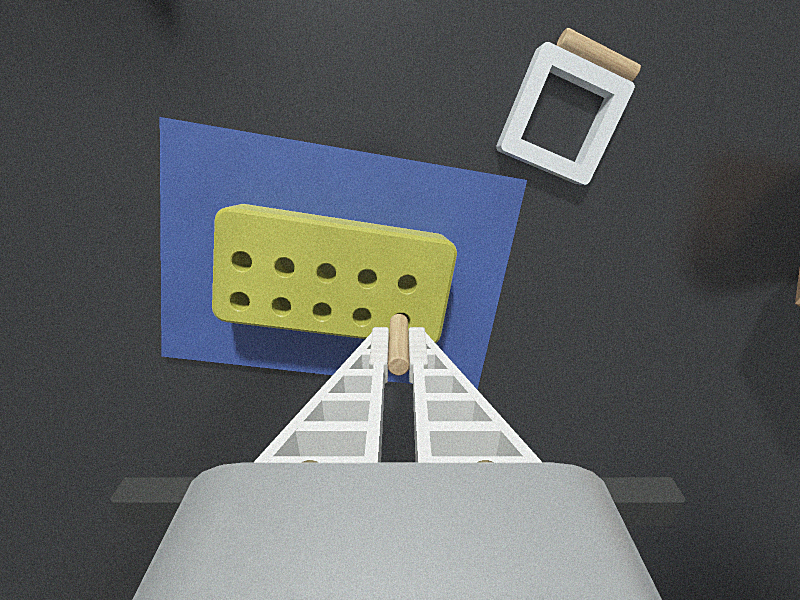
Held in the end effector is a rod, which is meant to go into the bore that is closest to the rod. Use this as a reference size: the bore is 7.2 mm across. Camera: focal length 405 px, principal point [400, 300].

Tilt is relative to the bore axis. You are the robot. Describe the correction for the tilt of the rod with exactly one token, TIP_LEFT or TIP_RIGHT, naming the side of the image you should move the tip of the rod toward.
TIP_LEFT
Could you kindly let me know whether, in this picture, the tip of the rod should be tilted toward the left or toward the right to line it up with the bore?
The tip should be tilted toward the left.
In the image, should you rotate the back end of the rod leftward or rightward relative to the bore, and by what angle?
Rightward, 5°
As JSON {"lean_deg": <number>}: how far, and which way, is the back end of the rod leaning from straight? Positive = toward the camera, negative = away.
{"lean_deg": -5}
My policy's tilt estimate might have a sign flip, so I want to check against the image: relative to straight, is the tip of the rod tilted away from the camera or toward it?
The tip is tilted toward the camera.
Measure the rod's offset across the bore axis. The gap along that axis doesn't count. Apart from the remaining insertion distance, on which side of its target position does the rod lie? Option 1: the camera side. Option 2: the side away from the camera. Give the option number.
1
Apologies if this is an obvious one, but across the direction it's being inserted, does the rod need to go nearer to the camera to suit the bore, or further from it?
further
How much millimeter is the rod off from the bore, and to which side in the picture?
0.8 mm to the left
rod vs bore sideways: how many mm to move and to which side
0.8 mm, right
